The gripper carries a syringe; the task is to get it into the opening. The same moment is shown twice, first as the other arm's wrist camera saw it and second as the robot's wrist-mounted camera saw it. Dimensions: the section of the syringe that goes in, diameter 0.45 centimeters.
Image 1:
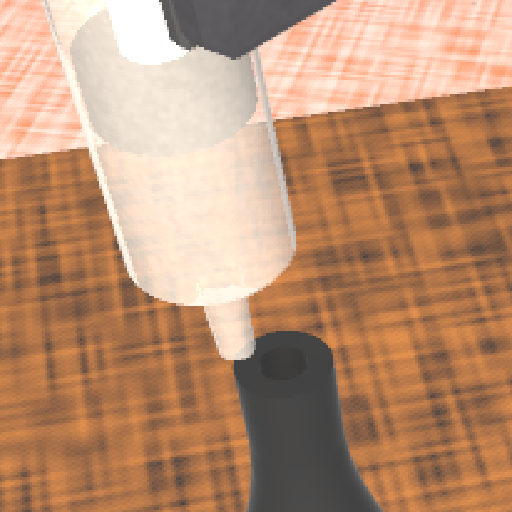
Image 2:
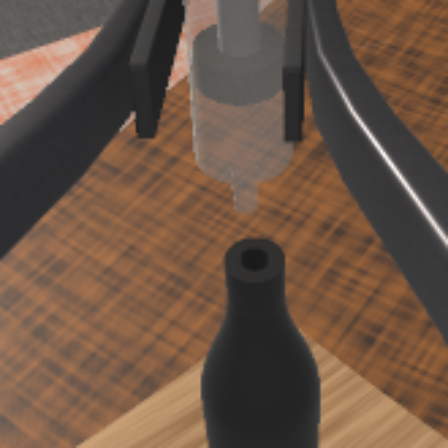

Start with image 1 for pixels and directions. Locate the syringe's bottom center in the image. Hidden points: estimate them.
[237, 348]

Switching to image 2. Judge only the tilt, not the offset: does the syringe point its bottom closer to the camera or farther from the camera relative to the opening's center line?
closer

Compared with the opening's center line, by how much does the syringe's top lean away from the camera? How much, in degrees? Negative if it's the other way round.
2

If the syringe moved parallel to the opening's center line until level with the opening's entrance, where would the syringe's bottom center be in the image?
[246, 233]

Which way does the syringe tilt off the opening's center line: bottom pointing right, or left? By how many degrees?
0°

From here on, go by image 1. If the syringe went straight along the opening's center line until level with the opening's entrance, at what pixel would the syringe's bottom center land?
[247, 400]

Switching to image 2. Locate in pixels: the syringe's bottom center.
[245, 206]

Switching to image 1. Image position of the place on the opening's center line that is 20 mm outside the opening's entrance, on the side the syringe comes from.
[254, 205]

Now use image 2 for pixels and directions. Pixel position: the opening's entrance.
[254, 259]

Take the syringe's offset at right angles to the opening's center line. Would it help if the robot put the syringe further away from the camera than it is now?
No

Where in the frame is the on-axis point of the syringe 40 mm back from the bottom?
[238, 11]

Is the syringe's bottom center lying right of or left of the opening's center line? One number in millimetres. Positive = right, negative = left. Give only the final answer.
-1.1

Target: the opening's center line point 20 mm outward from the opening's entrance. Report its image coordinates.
[250, 178]

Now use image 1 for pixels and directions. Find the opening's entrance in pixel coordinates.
[283, 363]
